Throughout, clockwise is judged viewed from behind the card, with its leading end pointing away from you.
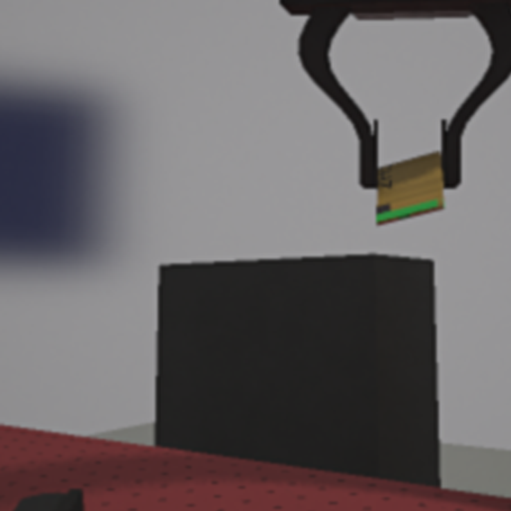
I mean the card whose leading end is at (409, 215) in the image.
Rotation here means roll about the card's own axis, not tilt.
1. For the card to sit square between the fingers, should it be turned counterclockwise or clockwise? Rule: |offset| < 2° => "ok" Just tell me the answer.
Counterclockwise

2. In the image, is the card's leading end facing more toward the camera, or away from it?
Toward

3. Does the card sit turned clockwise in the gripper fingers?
Yes
